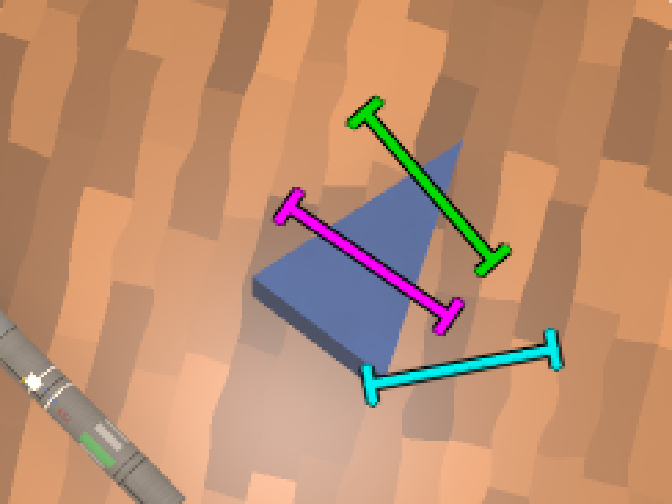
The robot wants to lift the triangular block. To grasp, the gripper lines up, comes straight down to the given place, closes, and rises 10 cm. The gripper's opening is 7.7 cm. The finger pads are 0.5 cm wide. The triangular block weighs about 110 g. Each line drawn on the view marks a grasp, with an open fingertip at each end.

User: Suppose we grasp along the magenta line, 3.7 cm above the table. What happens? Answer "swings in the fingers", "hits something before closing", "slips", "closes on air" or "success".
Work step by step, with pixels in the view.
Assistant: Open fingertips: [288, 206] and [448, 316]
Way in: clear.
The fingers overlap it by 0.4 cm from their tips.
Width at the pads: 4.3 cm
Once gripped, the pads press on it about 20° from head-on.
Weight: about 110 g
Center of mass: [362, 273], 0.2 cm horizontally from the middle of where it's gripped
The pads can hold that.
Answer: success
